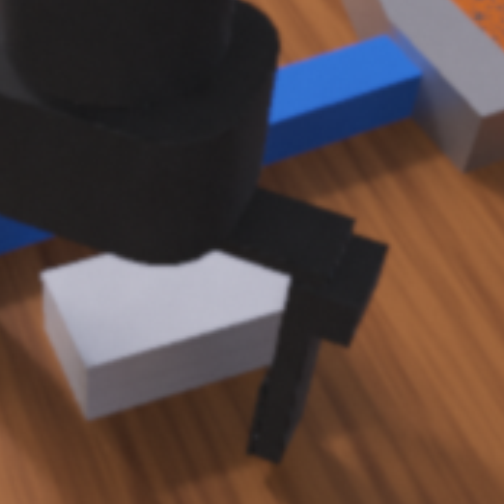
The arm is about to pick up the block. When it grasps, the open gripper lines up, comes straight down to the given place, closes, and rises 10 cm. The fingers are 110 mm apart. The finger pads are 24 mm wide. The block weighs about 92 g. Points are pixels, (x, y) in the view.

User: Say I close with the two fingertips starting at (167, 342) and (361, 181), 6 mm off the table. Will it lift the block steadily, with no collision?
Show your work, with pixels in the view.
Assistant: Way in: a finger hits the block at (142, 282).
Answer: No
